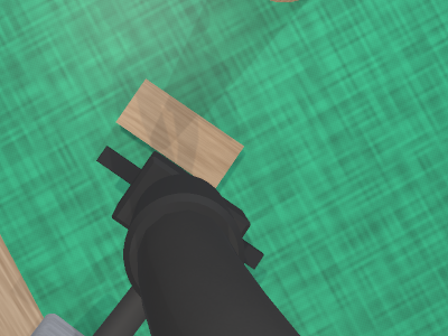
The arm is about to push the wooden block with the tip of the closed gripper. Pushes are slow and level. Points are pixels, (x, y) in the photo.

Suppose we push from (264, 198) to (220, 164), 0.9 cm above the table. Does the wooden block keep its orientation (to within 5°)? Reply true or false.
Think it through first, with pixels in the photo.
In the photo, it goes mostly left.
The center of mass is at (179, 133).
The push's line passes through the center of mass.
Pushing left, through the center of mass, slides it with almost no turn.
Answer: true
